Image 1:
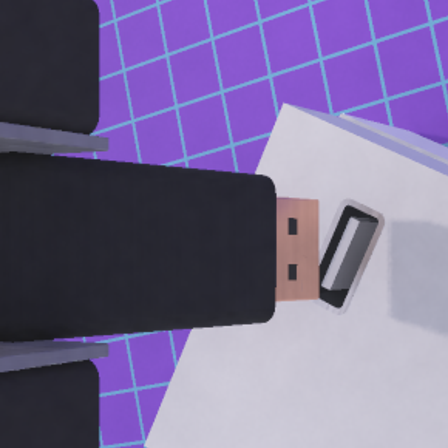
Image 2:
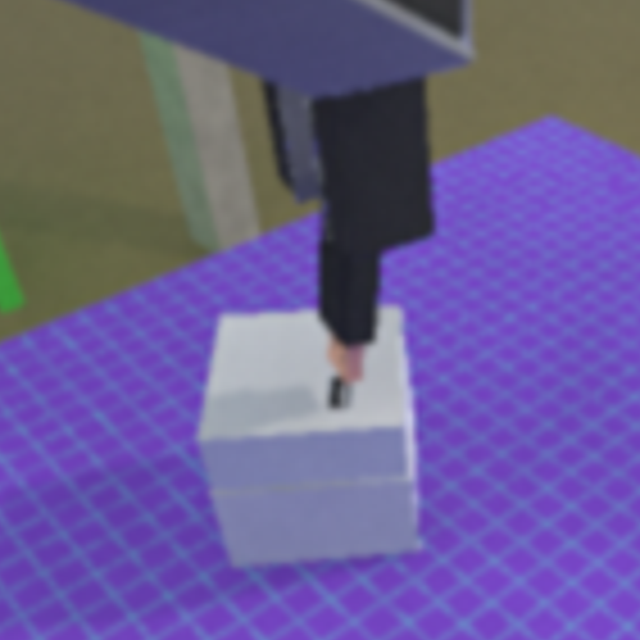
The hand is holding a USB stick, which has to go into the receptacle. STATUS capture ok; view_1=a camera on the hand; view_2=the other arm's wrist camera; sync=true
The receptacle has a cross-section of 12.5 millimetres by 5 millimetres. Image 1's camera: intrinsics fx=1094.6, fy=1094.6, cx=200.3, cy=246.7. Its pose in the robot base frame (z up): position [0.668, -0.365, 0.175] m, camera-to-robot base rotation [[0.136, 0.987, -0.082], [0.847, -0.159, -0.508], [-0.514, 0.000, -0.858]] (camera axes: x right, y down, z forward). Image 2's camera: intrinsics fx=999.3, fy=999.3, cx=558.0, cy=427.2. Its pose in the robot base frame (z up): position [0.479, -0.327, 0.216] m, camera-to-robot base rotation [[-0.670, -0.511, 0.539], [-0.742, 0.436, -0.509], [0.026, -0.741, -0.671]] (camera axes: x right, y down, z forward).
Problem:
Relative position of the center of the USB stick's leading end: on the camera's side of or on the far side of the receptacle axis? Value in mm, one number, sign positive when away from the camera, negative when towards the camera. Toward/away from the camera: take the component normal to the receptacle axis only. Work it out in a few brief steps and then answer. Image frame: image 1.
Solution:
Image 1: tip at [304, 249], receptacle at [343, 256]
Image 2: tip at [345, 369], receptacle at [340, 392]
Let g be the gap along the axis, d the offset away from image 1's camera, and s the offset downward in image 1
s ≈ -1.0 mm
In image 1 it looks 4.6 mm out along the axis: 0.4 g + 0.92 d + 0.01 s = 4.6
In image 2 it looks 5.5 mm out along the axis: 0.77 g + 0.21 d + 0.6 s = 5.5
Solving: g = 7.4 mm, d = 1.8 mm
Answer: +1.8
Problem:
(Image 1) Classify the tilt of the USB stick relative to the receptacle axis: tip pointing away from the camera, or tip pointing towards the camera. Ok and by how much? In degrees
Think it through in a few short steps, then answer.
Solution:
If it were straight, the USB stick would be seen about 26° from end-on
It's seen about 35° from end-on
Its tail end leans 35 - 26 = 9° away from the camera, so its tip points towards the camera
Answer: Towards, 9°
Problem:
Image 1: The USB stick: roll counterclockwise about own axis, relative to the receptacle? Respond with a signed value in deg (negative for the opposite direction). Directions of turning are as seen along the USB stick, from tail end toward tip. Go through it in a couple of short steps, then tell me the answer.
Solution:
Across its tip, its midline runs from [304, 299] to [304, 199]
Matched to the receptacle, that would run from [287, 293] to [322, 203]
So it's rolled about 25° counterclockwise
Answer: +25
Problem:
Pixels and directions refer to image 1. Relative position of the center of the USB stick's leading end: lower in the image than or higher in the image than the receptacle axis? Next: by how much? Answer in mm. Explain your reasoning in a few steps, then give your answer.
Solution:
Tip at [304, 249], receptacle at [343, 256]
Gap along the axis ≈ 7.3 mm
Pushed straight in, it lands at [329, 249]
Its miss has a component of 7.7 px up in the image
Scale that way ≈ 7.93 px/mm
Offset = 7.7 / 7.93 = 1.0 mm
Answer: Higher, 1.0 mm
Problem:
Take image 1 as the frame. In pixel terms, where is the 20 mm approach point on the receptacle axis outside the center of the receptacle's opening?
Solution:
[270, 258]
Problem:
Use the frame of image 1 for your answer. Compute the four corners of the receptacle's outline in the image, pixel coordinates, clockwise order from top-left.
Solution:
[346, 203], [380, 219], [340, 310], [308, 292]
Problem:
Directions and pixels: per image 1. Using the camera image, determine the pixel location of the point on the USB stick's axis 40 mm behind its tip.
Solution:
[57, 247]
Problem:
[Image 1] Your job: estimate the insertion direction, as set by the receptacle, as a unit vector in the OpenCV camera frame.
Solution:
[0.51, 0.00, 0.86]
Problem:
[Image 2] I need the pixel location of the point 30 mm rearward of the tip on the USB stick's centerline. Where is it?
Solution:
[349, 265]
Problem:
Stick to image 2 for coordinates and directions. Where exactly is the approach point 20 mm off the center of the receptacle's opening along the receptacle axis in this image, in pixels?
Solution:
[330, 329]
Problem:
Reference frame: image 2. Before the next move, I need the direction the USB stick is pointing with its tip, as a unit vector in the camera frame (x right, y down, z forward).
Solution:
[-0.16, 0.78, 0.60]
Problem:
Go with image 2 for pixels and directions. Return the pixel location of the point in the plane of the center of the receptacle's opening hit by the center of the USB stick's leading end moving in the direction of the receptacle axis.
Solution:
[348, 391]
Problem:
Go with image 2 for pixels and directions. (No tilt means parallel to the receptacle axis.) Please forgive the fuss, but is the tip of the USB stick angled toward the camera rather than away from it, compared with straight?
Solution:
Yes
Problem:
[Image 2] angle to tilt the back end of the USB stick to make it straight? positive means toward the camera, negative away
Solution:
+3°
